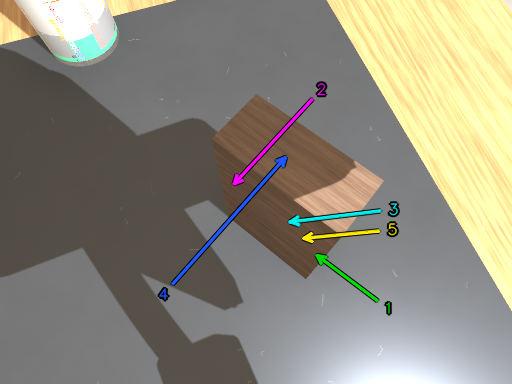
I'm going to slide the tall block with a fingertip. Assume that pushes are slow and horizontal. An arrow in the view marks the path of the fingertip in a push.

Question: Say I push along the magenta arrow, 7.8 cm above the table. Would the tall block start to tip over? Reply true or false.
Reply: true
